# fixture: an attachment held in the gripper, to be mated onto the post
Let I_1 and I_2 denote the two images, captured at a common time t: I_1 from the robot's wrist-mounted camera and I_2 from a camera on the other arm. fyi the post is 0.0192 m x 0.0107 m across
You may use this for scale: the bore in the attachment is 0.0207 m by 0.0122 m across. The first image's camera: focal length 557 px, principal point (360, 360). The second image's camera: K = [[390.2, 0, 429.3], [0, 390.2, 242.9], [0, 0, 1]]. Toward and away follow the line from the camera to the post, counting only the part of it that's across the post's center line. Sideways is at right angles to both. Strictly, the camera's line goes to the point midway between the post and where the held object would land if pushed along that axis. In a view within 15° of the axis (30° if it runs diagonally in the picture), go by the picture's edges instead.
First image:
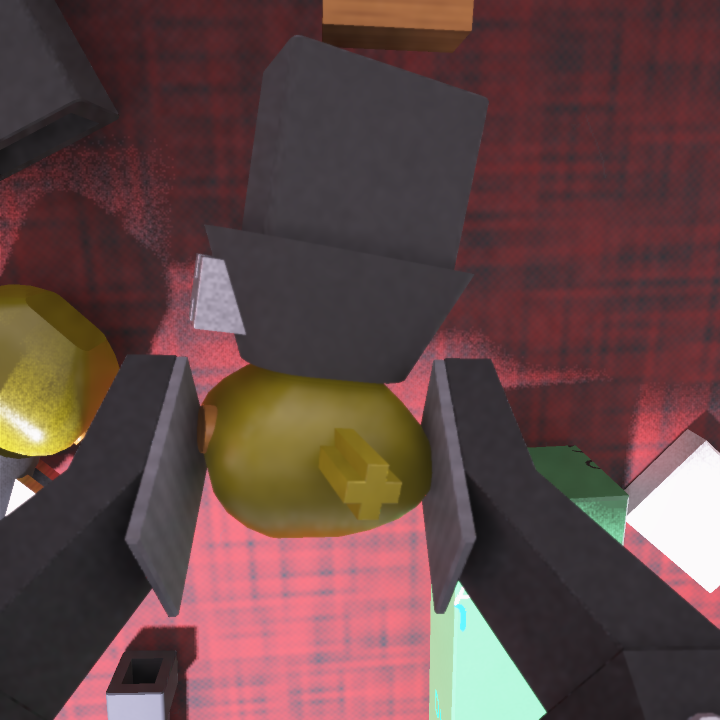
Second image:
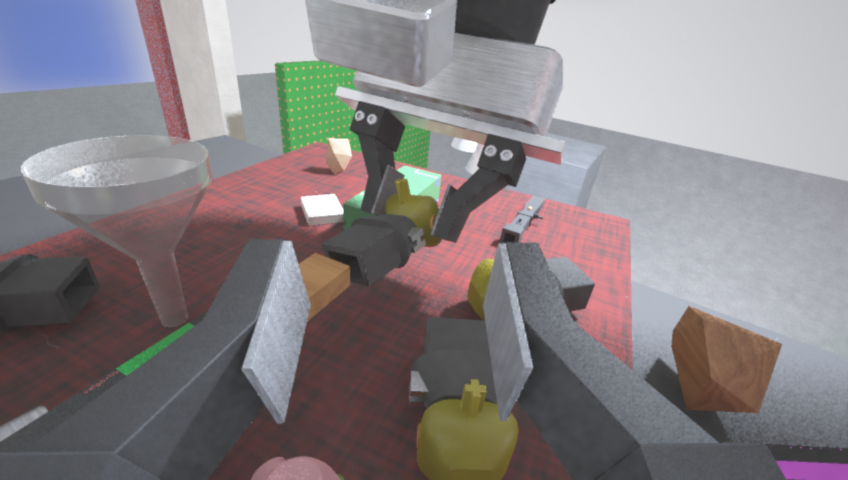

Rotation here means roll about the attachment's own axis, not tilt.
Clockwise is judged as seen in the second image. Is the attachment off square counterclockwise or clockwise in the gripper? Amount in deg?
18° counterclockwise

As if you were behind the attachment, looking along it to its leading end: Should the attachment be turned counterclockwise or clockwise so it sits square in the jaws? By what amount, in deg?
18° counterclockwise
